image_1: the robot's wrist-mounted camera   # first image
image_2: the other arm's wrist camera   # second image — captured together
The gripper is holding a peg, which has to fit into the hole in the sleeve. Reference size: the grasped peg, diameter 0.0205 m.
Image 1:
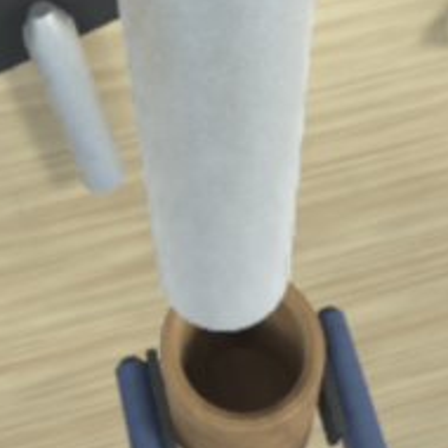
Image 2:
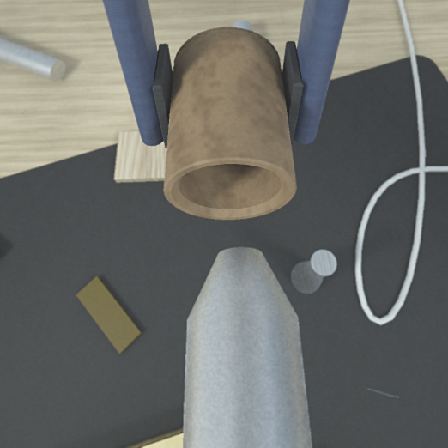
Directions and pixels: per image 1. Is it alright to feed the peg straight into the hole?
No. Shift the peg 3 mm right and 4 mm toward the camera. Then push it straight in.
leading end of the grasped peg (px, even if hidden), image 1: x=224, y=295
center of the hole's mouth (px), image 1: x=241, y=344
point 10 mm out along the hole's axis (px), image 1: x=242, y=322
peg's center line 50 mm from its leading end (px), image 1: x=220, y=145
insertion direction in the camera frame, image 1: [0.04, 0.63, 0.78]
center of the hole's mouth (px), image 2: x=230, y=193
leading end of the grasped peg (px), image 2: x=240, y=254
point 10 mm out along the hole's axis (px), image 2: x=231, y=239
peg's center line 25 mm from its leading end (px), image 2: x=245, y=401
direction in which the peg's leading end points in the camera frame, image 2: [-0.01, -0.82, 0.57]
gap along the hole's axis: 12 mm
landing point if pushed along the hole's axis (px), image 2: x=238, y=203
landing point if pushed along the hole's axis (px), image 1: x=224, y=320
